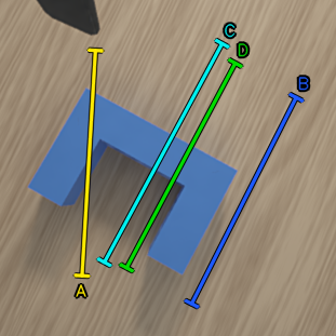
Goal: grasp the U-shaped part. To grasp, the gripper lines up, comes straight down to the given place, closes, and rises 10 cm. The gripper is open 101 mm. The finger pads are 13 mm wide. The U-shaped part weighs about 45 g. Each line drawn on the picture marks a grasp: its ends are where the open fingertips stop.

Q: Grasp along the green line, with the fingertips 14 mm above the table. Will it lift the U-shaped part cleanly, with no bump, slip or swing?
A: Yes.
